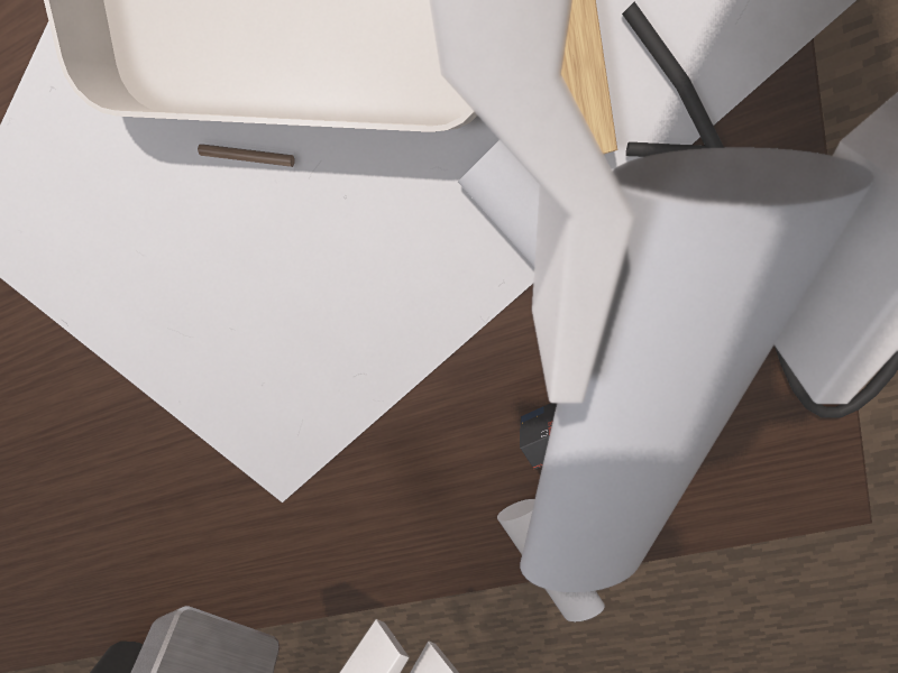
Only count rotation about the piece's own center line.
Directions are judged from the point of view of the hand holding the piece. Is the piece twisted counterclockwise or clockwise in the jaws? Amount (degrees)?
Counterclockwise, 8°
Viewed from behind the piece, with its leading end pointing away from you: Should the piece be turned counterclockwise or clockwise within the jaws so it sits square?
Clockwise
